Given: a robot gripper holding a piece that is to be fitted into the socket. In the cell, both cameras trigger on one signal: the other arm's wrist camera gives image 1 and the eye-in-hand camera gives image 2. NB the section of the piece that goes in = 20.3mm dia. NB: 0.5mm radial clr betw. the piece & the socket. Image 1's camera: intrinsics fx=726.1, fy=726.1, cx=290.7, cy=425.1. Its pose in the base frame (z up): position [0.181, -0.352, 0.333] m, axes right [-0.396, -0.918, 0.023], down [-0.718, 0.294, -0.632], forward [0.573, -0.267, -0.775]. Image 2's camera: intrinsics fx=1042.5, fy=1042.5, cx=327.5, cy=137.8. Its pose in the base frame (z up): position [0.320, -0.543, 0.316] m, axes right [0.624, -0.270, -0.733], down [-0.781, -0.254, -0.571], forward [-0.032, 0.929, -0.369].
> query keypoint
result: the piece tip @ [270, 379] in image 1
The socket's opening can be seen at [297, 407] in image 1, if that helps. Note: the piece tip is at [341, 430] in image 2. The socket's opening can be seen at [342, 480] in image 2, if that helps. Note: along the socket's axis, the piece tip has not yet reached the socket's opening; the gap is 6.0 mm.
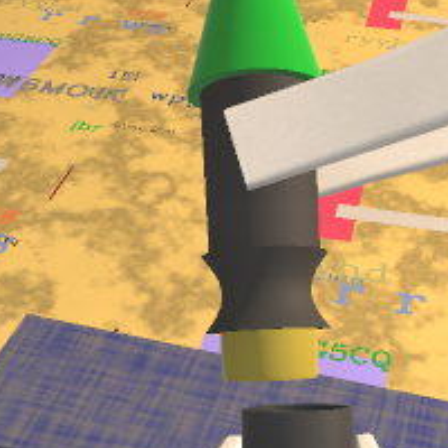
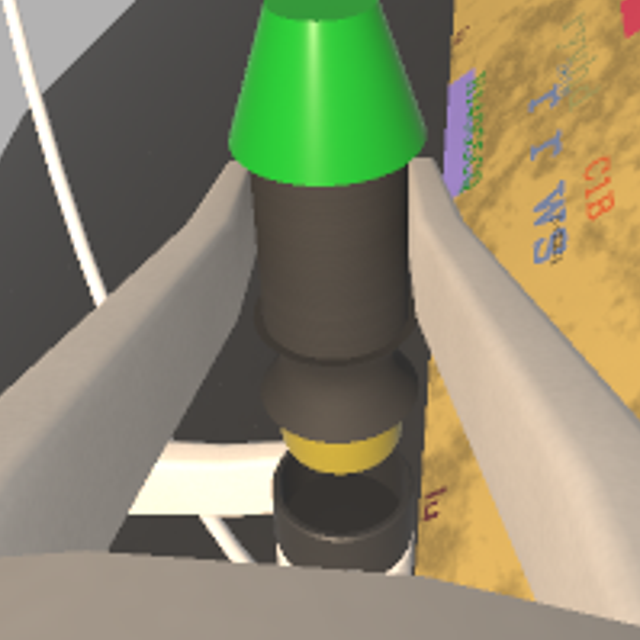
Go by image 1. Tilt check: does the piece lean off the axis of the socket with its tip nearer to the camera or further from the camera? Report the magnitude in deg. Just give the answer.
Further, 1°
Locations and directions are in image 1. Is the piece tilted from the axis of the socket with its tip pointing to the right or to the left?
Right
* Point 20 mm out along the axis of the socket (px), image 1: [295, 311]
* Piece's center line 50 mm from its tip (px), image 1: [258, 133]
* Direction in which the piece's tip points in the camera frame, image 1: [0.05, 0.99, 0.11]
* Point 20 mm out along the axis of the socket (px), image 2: [339, 393]
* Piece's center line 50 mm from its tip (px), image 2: [329, 178]
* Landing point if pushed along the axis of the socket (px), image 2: [342, 455]
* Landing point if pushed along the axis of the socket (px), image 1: [271, 407]
